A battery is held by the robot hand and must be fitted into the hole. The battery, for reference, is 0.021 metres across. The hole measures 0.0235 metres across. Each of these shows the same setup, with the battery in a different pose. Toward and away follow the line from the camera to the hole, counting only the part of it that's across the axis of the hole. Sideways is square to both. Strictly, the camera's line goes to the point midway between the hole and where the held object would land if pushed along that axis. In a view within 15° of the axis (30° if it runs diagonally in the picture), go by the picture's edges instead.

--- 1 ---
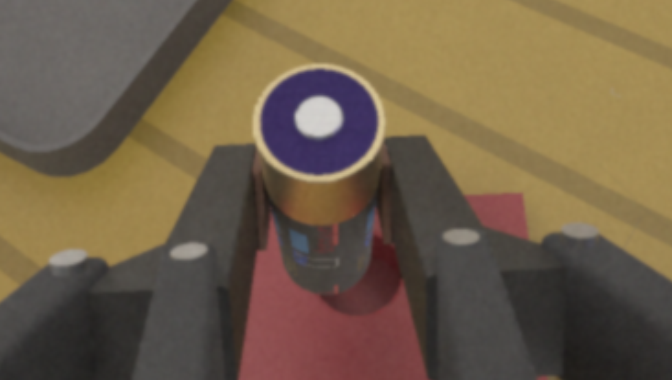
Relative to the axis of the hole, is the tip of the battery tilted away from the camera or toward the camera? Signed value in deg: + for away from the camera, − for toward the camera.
8
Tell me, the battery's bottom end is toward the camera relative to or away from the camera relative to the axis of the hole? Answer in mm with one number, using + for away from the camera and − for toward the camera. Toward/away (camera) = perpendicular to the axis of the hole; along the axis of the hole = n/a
-2.7

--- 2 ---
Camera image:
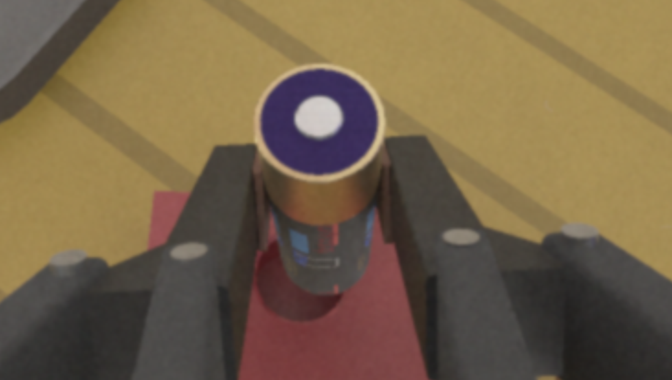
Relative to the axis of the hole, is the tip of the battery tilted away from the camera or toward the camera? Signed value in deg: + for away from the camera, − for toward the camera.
3
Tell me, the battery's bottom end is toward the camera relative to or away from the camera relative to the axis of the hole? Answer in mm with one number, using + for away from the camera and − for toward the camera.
1.9

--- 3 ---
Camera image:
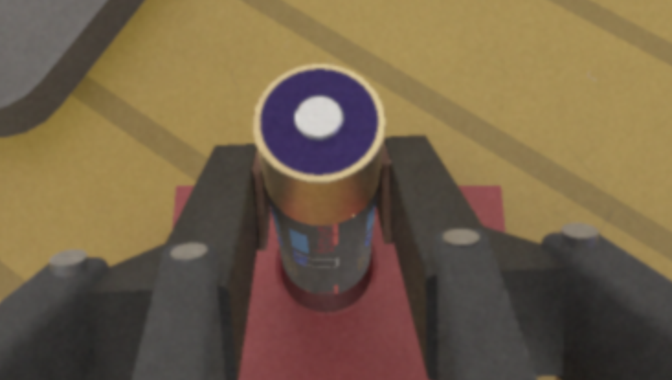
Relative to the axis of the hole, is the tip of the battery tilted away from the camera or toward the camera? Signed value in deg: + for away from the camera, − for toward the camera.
0
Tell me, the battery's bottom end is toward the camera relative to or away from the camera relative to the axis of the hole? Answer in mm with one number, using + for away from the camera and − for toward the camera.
0.0

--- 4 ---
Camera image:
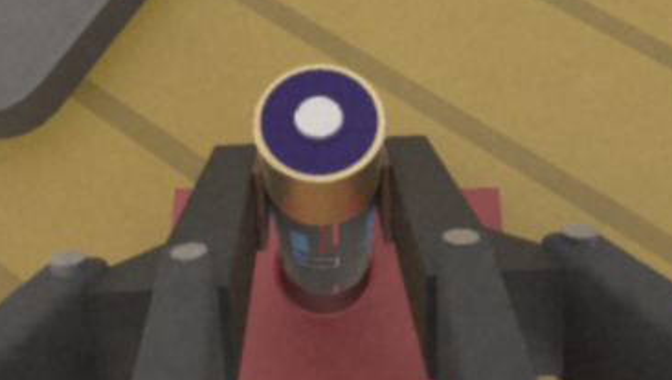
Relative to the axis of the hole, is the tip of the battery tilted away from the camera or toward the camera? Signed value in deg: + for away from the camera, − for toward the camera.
0
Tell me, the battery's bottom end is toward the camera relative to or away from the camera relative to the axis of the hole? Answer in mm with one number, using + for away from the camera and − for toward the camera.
0.3

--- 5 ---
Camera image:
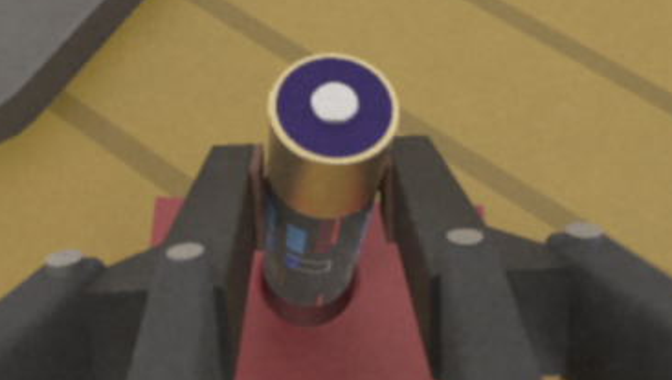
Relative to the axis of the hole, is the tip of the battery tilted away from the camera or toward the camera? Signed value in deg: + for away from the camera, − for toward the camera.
0
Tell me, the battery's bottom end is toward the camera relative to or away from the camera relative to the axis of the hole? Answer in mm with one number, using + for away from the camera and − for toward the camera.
0.1

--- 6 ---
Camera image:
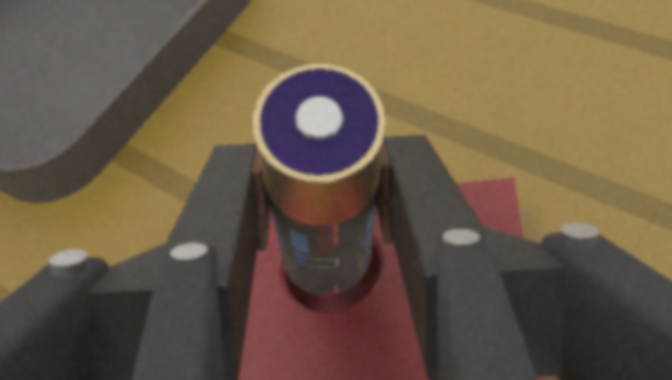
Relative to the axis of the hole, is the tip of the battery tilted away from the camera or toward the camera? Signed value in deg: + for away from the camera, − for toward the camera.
19
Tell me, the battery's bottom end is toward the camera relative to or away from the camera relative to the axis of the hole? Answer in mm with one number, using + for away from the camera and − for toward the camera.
1.9

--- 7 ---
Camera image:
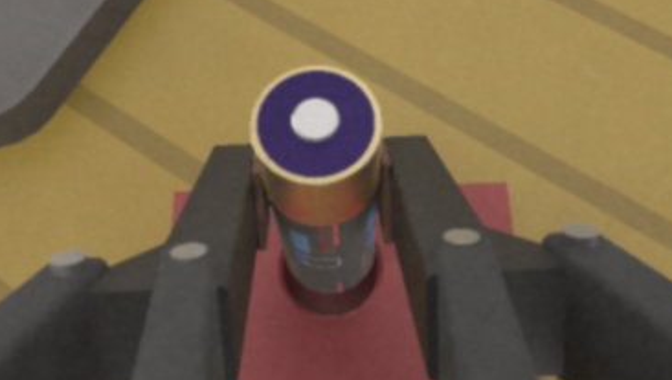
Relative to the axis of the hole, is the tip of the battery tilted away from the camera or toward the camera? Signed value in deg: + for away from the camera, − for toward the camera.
2
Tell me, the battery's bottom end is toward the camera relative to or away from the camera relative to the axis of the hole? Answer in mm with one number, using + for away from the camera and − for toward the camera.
2.3

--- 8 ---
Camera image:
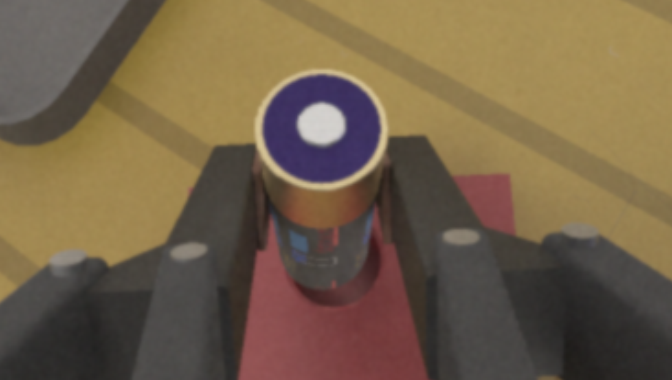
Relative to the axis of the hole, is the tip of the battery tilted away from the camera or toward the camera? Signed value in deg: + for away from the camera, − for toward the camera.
4
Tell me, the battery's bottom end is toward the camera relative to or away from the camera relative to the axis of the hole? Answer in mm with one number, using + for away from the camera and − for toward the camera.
0.6
